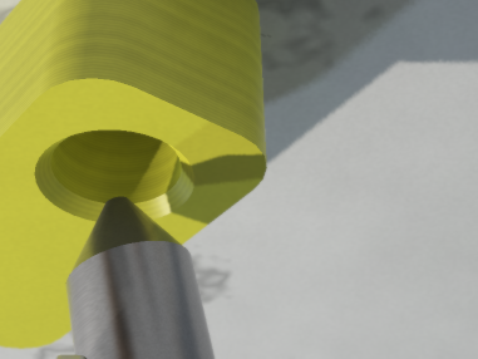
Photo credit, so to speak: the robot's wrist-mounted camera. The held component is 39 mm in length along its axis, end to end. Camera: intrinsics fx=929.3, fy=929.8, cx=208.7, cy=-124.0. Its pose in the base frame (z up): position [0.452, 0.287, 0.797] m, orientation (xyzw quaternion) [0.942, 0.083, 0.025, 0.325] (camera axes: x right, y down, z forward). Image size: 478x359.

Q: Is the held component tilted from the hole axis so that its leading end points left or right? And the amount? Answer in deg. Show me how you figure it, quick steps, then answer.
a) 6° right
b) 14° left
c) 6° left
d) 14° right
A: Leading end at [117, 203]
10 mm back along its center line: [131, 281]
If it were straight, that would be at [109, 279]
The difference has a component of 21.5 px right
At about 8.59 px/mm, that's 21.5 / 8.59 = 2.5 mm
Its rear end leans asin(2.5 / 10) = 14° that way, so its leading end points left
Answer: b

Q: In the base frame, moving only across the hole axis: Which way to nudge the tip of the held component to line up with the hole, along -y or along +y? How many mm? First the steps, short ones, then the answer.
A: Move right ≈ -0.5 mm, along [1.00, 0.06, 0.00]
Move farther from the camera ≈ -2.8 mm, along [0.06, -1.00, 0.00]
y: -0.5 × 0.06 + -2.8 × -1.0 = 2.8 mm
Answer: 2.8 mm +y

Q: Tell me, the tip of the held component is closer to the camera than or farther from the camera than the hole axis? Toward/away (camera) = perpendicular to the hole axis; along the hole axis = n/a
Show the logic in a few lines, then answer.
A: Leading end at [117, 203], hole at [115, 179]
Gap along the axis ≈ 1.5 mm
Pushed straight in, it lands at [118, 192]
Its miss has a component of 13.1 px farther from the camera
Scale that way ≈ 4.65 px/mm
Offset = 13.1 / 4.65 = 2.8 mm
Answer: farther

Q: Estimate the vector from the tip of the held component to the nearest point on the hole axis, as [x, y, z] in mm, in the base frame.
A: [-0.7, 2.8, 0.0]

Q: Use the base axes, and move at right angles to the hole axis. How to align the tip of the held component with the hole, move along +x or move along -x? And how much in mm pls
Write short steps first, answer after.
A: Move right ≈ -0.5 mm, along [1.00, 0.06, 0.00]
Move farther from the camera ≈ -2.8 mm, along [0.06, -1.00, 0.00]
x: -0.5 × 1.0 + -2.8 × 0.06 = -0.7 mm
Answer: 0.7 mm -x

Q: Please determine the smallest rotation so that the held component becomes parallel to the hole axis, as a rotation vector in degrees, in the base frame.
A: [-3, -15, 0]

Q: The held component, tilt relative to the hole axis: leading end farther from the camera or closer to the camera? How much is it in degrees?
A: 4° closer

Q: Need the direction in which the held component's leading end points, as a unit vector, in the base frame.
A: [-0.25, 0.05, -0.97]

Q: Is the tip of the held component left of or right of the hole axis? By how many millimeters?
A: 0.5 mm right

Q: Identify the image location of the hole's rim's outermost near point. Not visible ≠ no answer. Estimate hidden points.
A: [118, 139]

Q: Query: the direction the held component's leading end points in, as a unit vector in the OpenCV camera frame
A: [-0.23, -0.67, 0.70]

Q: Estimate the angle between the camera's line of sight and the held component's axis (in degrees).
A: 62
